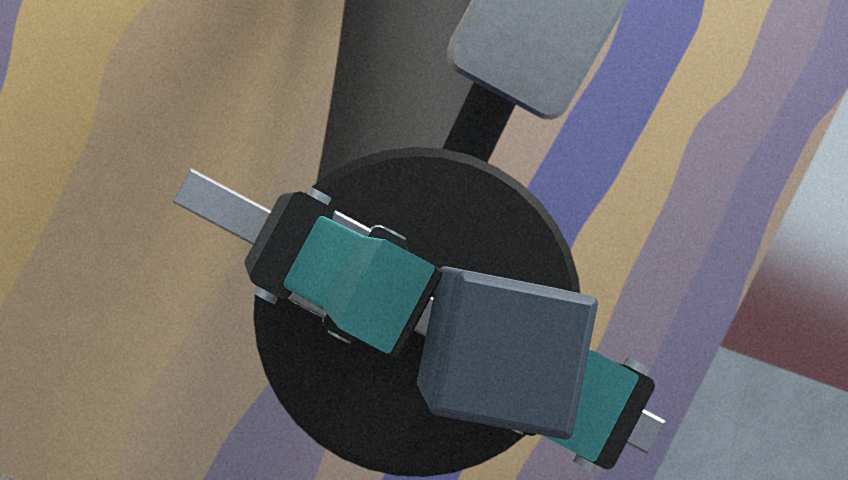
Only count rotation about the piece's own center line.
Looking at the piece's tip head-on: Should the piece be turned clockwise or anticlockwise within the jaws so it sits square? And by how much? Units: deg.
Clockwise, 17.0°
